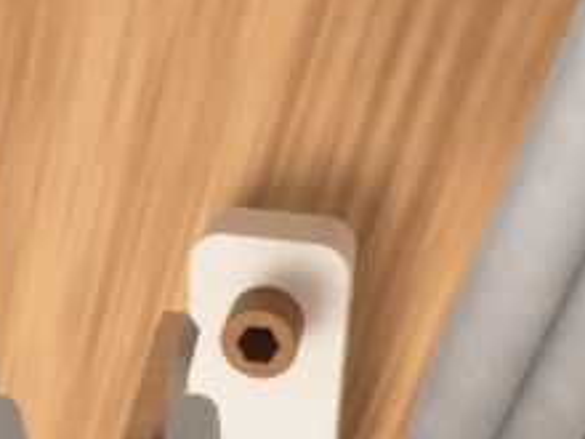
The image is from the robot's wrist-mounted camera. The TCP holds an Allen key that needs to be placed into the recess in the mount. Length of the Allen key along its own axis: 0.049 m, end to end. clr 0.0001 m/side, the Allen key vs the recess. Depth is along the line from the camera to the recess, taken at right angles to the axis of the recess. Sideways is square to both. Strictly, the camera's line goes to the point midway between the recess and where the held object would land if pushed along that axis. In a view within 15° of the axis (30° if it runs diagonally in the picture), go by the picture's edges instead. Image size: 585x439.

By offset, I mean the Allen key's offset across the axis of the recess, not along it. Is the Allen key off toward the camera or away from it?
toward
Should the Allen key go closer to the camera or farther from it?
Farther
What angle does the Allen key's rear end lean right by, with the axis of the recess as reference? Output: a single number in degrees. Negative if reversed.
5
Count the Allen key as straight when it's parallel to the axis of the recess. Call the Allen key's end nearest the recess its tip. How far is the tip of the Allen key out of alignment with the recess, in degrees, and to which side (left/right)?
5 degrees, left
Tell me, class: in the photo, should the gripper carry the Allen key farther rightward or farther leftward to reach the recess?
It should carry it farther rightward.
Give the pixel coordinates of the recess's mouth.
x=258, y=345
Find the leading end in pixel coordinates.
x=177, y=328
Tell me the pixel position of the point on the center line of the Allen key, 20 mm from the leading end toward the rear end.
x=159, y=390
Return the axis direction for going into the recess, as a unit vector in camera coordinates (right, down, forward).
[0.16, -0.56, 0.81]
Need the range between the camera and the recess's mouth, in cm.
20.9 cm
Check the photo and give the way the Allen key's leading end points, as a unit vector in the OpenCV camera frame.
[0.07, -0.57, 0.82]
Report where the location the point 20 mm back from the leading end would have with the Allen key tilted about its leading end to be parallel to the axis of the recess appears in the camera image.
x=146, y=390
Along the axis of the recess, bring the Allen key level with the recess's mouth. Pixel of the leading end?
x=192, y=296
